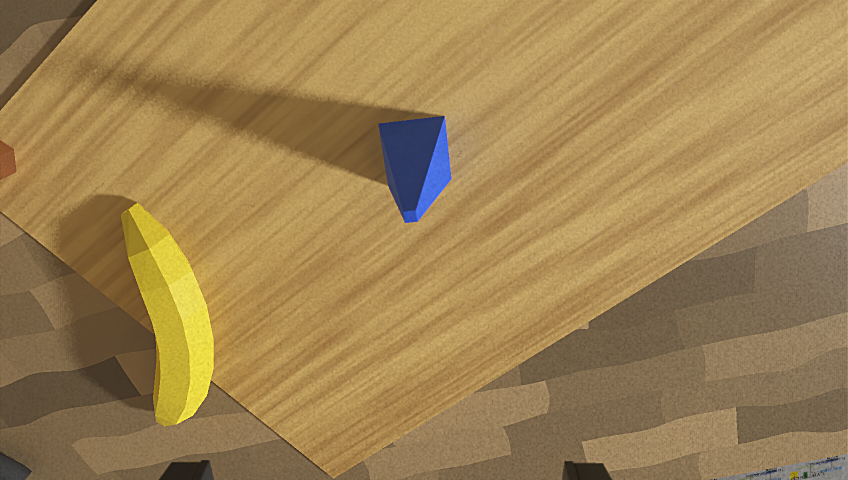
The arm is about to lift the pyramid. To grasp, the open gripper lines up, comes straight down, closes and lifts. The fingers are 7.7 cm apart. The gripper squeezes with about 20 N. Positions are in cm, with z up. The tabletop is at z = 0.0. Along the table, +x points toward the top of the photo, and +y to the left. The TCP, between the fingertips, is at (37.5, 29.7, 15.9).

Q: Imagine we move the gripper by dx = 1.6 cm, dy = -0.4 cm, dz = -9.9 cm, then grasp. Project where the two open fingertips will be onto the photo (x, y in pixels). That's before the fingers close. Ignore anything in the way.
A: (310, 221) and (522, 221)

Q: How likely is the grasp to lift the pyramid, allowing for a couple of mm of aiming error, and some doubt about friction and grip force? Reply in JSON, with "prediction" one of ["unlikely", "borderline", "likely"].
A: {"prediction": "borderline"}
